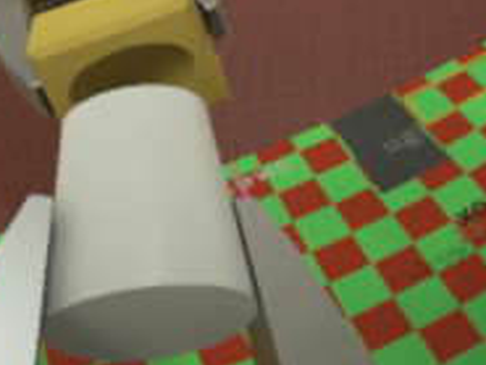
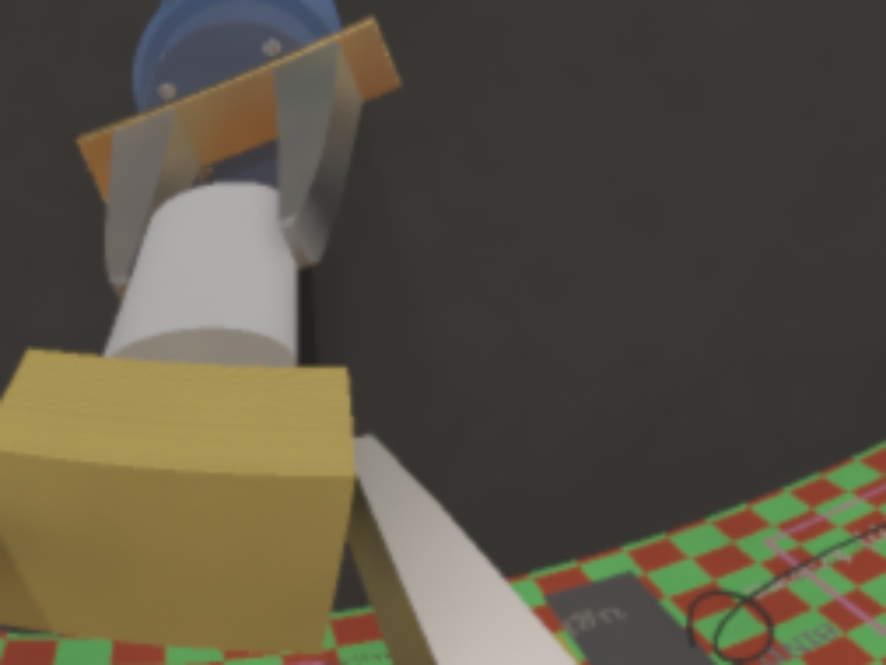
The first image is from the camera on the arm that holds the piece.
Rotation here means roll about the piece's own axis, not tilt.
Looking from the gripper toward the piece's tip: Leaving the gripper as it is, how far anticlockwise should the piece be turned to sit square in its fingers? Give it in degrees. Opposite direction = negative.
-13
